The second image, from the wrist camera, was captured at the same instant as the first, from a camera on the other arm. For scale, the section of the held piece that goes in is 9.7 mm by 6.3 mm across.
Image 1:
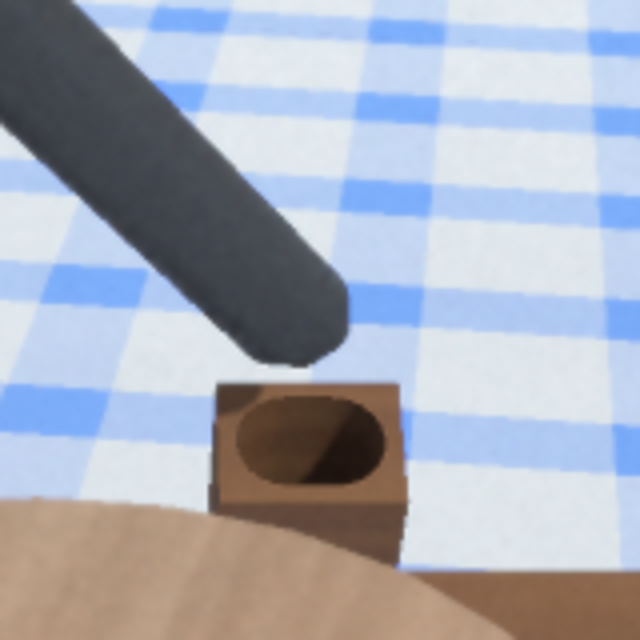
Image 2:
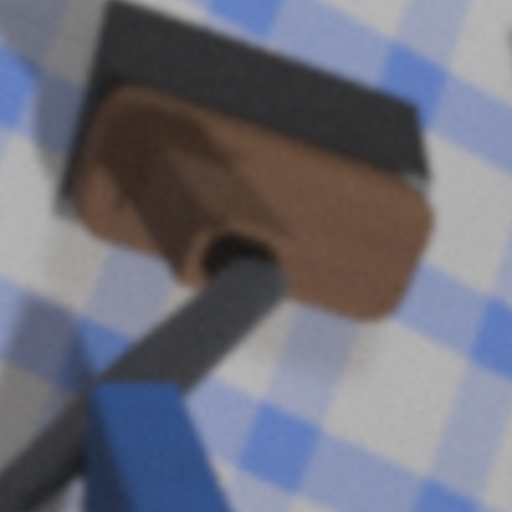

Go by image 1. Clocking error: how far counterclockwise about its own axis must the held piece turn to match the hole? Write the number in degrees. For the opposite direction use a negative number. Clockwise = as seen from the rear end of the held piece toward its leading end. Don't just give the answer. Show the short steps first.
Across its leading end, its midline runs from [288, 359] to [348, 319]
Matched to the hole, that would run from [285, 350] to [350, 328]
So it's rolled about 18° counterclockwise
Answer: -18

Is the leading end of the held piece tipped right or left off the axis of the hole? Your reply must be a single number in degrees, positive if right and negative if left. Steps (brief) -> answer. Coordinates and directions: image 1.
Leading end at [318, 339]
30 mm back along its center line: [129, 154]
If it were straight, that would be at [346, 82]
The difference has a component of 207.8 px left
At about 13.98 px/mm, that's 207.8 / 13.98 = 14.9 mm
Its rear end leans asin(14.9 / 30) = 30° that way, so its leading end points right
Answer: 30

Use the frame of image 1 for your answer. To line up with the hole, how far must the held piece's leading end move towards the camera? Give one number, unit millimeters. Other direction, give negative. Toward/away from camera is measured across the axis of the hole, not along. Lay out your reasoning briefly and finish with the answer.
Image 1: leading end at [318, 339], hole at [310, 440]
Image 2: leading end at [263, 277], hole at [239, 263]
Let g be the gap along the axis, d the offset away from image 1's camera, and s the offset to the right in image 1
s ≈ -0.3 mm
In image 1 it looks 8.1 mm out along the axis: 0.59 g + 0.81 d = 8.1
In image 2 it looks 3.6 mm out along the axis: 0.42 g - 0.39 d + 0.82 s = 3.6
Solving: g = 11.0 mm, d = 2.0 mm
Answer: 2.0

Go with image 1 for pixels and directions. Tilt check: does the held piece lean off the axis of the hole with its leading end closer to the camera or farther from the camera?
farther
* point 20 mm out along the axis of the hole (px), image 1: [327, 288]
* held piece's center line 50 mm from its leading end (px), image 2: [141, 385]
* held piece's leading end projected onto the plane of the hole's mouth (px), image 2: [243, 251]
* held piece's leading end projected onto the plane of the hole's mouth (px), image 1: [309, 421]

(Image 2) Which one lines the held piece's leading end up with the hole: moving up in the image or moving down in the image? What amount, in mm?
down, 1.9 mm

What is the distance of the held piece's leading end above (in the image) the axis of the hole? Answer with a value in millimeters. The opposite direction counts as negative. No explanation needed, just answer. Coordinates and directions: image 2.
1.9

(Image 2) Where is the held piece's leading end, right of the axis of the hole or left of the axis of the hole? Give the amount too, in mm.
right, 0.6 mm

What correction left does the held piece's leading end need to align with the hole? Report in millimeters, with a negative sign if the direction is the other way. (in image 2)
0.6

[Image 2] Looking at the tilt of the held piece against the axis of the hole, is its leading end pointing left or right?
right

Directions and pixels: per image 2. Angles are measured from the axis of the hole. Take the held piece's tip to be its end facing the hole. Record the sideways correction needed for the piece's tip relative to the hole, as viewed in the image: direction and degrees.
Left, 31°
